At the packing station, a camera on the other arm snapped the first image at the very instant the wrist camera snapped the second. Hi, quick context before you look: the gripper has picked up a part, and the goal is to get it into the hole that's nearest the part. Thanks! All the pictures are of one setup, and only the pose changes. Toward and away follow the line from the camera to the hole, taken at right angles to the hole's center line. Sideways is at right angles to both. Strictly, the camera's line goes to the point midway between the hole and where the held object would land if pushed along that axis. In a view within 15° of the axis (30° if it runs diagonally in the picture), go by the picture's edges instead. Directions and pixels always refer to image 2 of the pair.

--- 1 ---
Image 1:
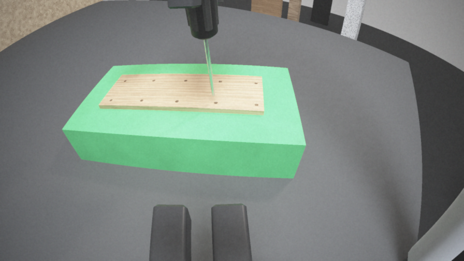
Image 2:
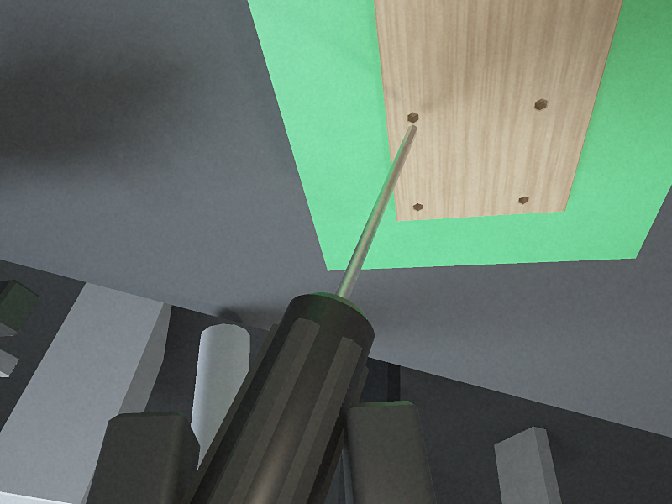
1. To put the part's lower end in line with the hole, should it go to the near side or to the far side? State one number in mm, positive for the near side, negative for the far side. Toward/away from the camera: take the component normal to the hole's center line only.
-2

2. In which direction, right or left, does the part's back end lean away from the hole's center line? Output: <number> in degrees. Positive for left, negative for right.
+15

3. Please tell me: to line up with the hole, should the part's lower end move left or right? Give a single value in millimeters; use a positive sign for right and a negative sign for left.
0

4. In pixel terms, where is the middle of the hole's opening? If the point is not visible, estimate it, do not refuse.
(413, 118)

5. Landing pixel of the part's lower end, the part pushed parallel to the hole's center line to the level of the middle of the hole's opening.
(412, 113)

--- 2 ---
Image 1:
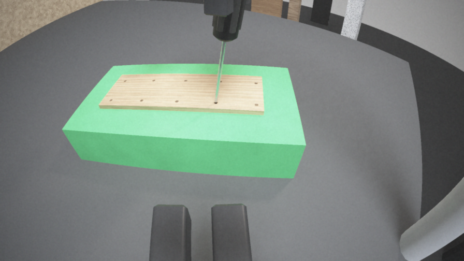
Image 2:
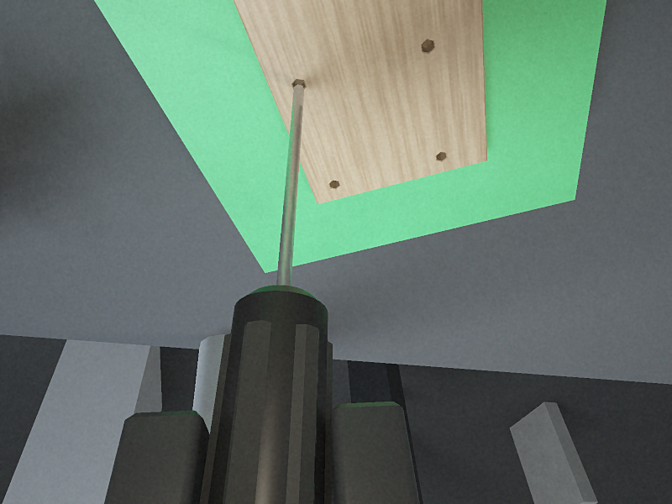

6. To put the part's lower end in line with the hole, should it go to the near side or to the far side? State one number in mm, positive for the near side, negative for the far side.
0

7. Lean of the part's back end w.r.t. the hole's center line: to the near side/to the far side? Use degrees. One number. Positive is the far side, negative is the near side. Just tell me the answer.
+10

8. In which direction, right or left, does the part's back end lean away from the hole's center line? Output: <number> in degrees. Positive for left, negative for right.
+4

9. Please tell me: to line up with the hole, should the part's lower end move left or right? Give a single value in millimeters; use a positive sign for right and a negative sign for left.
0

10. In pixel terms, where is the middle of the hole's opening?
(298, 85)

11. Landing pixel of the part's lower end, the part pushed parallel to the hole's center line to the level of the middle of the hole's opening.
(299, 86)

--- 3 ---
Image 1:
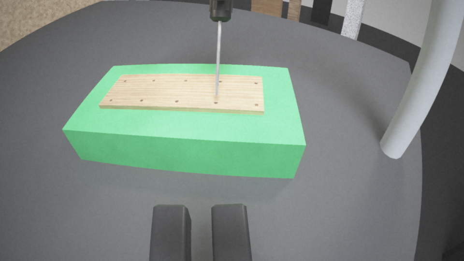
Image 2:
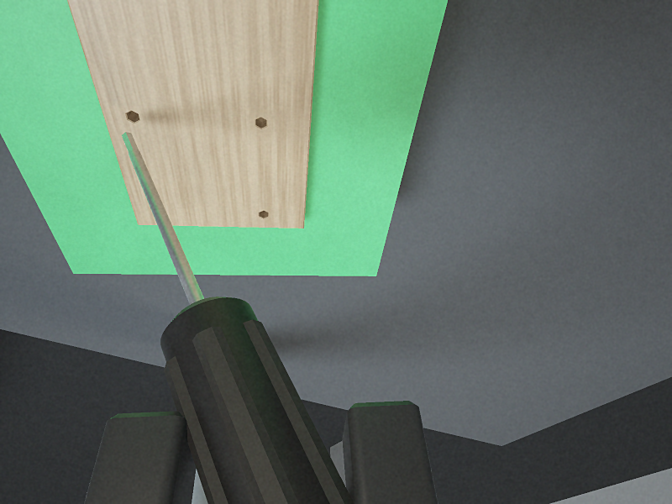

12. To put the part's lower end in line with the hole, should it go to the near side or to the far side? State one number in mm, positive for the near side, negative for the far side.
+1

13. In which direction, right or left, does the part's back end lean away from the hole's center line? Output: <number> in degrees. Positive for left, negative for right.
-22

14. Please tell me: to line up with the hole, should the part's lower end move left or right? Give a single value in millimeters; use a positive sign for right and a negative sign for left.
-1

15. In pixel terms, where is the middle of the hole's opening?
(132, 116)

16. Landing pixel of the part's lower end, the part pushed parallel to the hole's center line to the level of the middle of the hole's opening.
(133, 120)

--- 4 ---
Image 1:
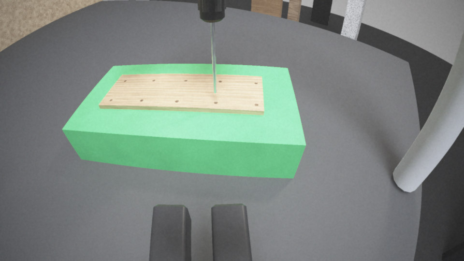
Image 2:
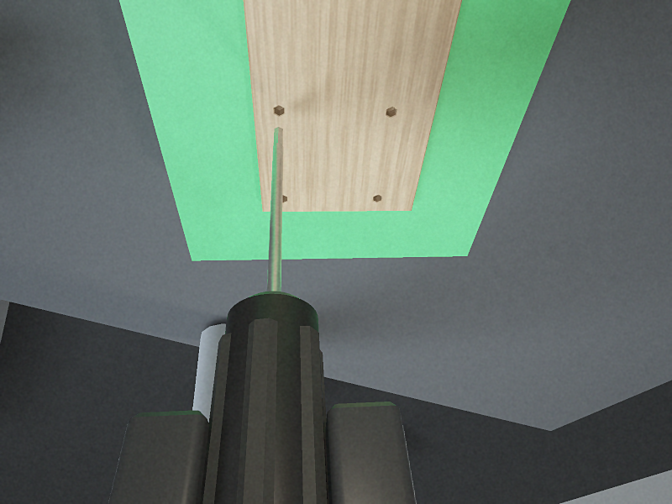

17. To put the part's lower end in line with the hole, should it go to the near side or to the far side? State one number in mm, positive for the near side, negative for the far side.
0

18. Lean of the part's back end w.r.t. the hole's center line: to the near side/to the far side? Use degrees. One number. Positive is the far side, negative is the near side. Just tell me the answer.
0

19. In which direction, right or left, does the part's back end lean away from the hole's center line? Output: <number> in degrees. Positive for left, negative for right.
0

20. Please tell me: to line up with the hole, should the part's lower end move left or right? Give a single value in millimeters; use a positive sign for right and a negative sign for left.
0

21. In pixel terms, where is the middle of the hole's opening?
(279, 111)

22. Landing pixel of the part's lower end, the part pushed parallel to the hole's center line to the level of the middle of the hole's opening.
(279, 111)
